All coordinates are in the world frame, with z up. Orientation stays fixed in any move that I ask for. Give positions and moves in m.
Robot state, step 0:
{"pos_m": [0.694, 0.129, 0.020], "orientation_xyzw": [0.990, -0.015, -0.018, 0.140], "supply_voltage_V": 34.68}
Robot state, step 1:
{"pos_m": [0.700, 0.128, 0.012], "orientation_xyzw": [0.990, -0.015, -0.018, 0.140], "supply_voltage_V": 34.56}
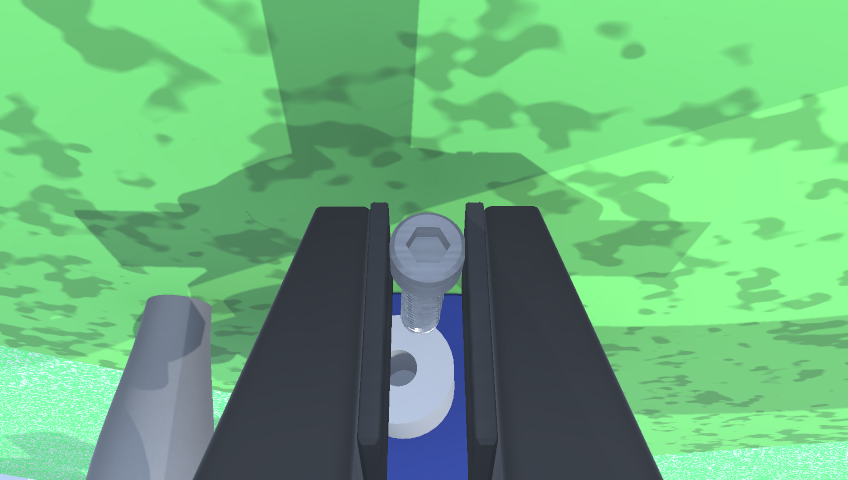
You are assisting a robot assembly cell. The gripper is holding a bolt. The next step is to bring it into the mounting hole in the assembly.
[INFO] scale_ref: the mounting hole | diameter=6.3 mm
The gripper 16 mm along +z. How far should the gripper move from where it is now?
[0.000, 0.000, 0.016]
